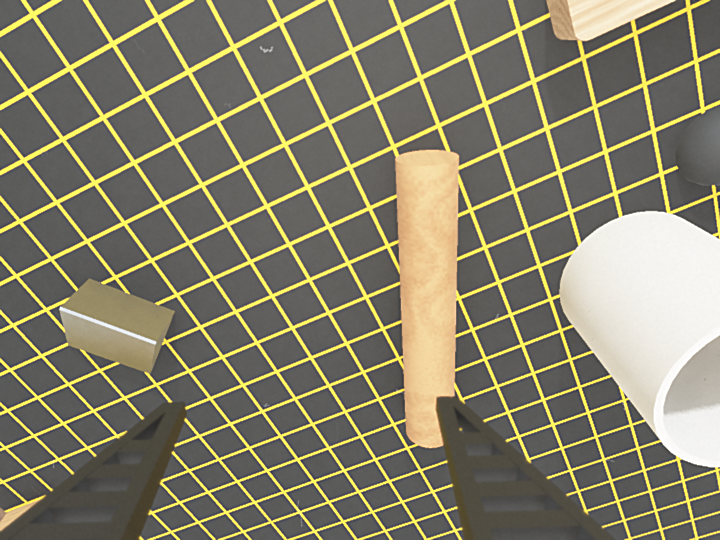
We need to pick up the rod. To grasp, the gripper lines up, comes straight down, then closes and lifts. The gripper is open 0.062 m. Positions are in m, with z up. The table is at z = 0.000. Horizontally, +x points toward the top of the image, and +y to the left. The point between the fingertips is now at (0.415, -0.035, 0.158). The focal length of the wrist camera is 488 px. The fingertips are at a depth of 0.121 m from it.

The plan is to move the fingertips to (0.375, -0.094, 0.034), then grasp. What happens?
The fingers miss it, and close on air.
